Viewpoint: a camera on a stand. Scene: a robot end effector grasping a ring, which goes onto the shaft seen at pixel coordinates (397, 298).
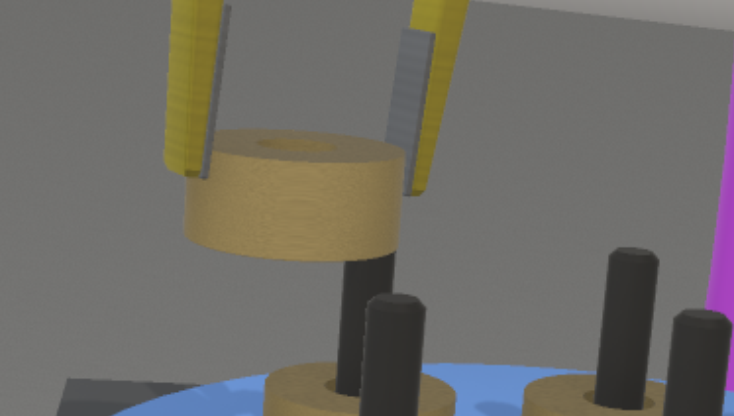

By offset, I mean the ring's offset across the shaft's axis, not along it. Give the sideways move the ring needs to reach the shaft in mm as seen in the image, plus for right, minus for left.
+24.1 mm
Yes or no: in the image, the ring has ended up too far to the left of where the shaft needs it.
Yes
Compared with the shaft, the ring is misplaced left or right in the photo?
Left
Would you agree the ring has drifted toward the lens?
No
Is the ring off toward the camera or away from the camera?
away from the camera
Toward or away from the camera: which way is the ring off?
Away from the camera
